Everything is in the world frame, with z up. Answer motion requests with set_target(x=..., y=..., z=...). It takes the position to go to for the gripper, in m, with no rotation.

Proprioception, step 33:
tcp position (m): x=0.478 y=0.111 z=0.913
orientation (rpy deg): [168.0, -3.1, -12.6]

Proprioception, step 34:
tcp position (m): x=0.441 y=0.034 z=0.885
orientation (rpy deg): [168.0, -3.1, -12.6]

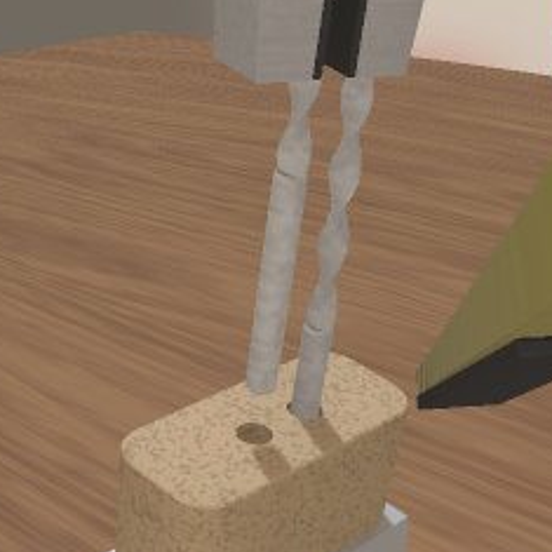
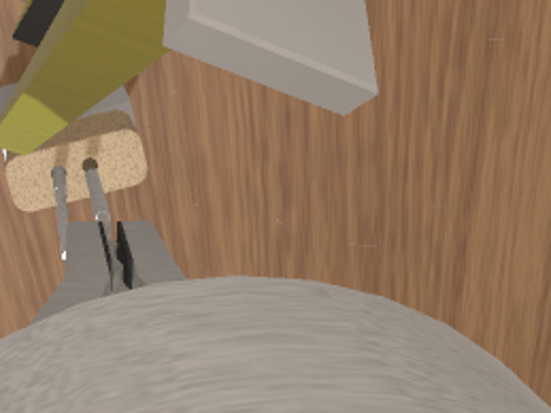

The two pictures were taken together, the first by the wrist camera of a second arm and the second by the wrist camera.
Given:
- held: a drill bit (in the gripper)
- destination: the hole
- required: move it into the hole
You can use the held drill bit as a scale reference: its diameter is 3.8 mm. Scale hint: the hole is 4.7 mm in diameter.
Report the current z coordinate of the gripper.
0.885 m

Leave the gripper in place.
set_target(x=0.441, y=0.034, z=0.885)
